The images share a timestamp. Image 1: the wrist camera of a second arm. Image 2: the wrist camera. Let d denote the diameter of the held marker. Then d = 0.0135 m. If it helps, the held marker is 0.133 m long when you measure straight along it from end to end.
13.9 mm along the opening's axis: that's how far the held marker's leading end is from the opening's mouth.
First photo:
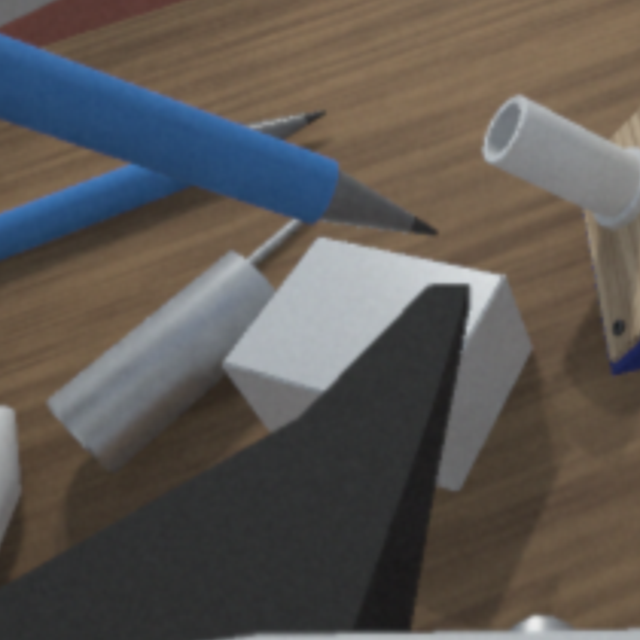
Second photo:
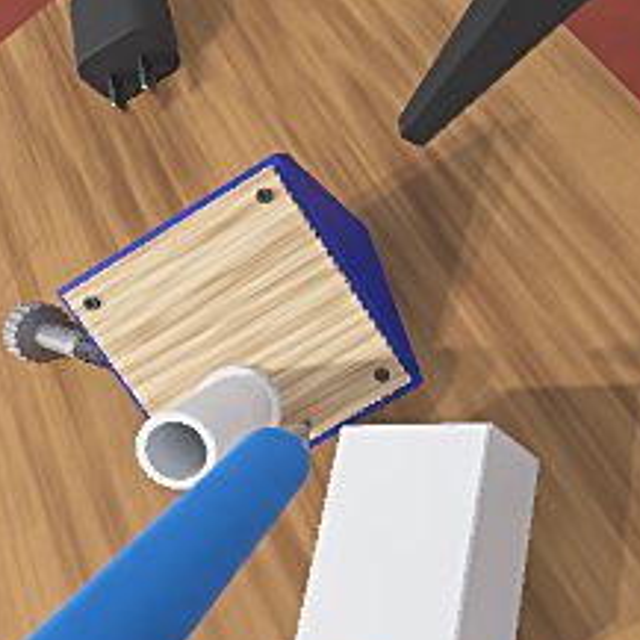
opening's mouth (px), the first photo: (503,128)
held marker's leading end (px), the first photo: (436,233)
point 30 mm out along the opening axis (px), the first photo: (396,75)
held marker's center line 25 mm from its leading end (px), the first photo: (328,194)
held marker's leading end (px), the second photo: (308,423)
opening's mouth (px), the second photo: (176,451)
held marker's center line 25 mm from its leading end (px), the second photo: (274,460)
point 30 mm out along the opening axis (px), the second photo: (109,498)
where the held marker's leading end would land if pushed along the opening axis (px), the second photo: (326,406)
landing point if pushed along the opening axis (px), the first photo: (490,256)

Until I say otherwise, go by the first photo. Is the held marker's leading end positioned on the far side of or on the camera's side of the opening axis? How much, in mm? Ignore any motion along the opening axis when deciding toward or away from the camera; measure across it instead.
23.3 mm to the camera's side

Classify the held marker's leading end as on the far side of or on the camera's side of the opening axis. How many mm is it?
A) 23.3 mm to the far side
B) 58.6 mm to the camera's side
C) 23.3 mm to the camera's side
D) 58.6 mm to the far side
C

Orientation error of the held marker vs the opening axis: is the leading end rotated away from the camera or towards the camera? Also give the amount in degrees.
1 degree away

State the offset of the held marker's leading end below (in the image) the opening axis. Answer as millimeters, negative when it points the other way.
27.7
